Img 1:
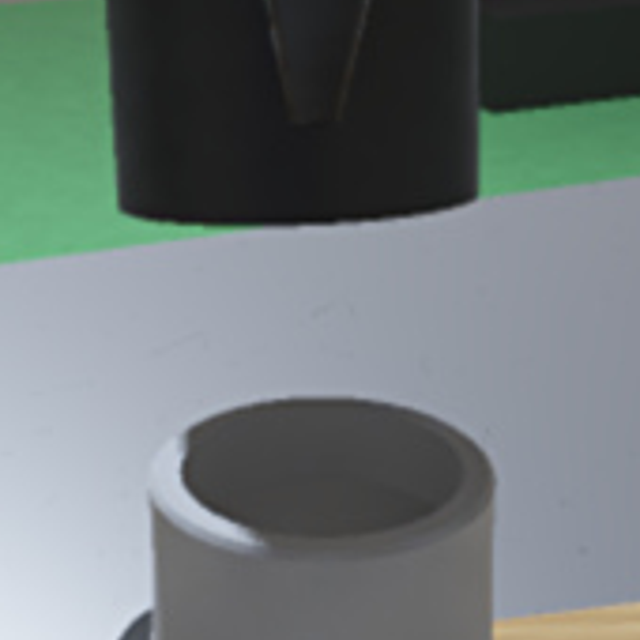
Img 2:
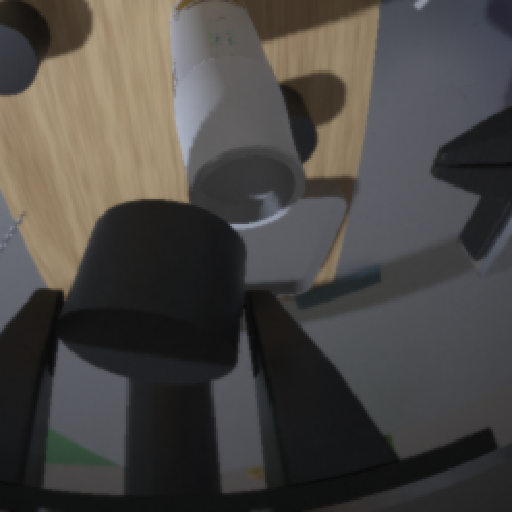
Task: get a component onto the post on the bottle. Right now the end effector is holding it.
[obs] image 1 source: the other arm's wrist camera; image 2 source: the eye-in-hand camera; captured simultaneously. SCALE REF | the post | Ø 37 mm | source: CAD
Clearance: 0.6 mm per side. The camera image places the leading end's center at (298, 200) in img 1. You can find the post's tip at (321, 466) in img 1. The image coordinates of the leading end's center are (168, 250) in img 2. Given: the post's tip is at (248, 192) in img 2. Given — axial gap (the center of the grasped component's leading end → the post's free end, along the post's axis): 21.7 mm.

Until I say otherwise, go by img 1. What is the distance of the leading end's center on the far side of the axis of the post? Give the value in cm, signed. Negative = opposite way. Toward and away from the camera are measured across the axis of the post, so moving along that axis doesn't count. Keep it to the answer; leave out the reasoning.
+2.48

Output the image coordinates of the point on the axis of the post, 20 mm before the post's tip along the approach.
(321, 291)

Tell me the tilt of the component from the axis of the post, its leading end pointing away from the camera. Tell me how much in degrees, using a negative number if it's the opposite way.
-11

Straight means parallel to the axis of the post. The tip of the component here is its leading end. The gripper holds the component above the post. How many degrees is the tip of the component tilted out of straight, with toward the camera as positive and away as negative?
+11°

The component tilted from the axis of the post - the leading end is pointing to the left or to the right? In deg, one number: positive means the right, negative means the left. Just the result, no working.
+2

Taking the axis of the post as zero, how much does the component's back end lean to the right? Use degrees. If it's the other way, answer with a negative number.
-2

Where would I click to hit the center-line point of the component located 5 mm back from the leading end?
(296, 157)

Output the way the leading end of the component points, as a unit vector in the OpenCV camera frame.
[0.04, 0.98, 0.21]

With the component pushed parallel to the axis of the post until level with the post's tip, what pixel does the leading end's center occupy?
(299, 371)

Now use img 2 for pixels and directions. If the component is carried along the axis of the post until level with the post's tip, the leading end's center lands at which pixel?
(166, 194)

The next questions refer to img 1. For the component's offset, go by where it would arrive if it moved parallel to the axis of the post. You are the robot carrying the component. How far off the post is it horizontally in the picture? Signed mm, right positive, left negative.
-2.4 mm

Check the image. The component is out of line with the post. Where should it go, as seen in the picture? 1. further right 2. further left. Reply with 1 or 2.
1

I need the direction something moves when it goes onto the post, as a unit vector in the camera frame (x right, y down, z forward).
[0.02, 0.92, 0.38]

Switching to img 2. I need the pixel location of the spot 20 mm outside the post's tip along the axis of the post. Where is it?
(258, 241)
